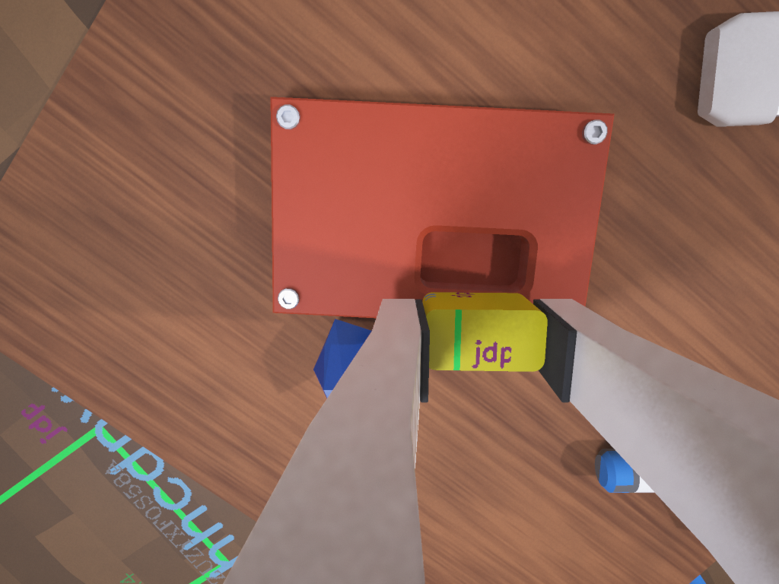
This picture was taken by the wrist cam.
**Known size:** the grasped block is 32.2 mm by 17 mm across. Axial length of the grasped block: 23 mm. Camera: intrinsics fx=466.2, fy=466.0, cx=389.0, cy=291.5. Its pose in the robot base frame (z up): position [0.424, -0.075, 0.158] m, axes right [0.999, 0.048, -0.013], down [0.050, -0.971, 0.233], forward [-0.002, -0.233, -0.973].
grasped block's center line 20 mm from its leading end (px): [483, 337]
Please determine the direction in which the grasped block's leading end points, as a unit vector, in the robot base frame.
[0.03, -0.04, -1.00]
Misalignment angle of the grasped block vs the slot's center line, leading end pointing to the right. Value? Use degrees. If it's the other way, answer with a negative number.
2
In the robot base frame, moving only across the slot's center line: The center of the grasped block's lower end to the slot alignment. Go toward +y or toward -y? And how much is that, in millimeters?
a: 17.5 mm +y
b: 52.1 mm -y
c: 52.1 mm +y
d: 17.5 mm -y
a
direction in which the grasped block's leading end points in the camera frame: [0.04, -0.19, 0.98]
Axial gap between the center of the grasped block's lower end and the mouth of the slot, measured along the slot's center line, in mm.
Unclear when looking along the axis: roughly 0 to 15 mm. A side view would settle it.
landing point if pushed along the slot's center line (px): [472, 317]
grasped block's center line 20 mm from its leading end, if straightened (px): [485, 340]
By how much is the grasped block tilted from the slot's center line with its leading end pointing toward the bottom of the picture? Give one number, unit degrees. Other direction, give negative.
2
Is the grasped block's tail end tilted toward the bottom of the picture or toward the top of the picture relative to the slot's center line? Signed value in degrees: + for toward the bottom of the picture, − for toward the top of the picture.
-2
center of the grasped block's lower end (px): [473, 318]
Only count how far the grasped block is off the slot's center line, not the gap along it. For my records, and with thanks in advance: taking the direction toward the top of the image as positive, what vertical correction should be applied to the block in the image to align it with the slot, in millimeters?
+17.5 mm
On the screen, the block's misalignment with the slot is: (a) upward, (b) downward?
(b) downward
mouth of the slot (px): [475, 263]
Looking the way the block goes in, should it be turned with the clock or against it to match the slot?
With it
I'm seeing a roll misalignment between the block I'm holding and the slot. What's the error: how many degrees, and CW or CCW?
3° CCW
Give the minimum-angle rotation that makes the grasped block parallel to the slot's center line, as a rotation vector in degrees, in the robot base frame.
[2, 2, 0]
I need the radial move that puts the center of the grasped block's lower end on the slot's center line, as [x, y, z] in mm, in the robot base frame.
[-0.6, 17.5, 0.0]
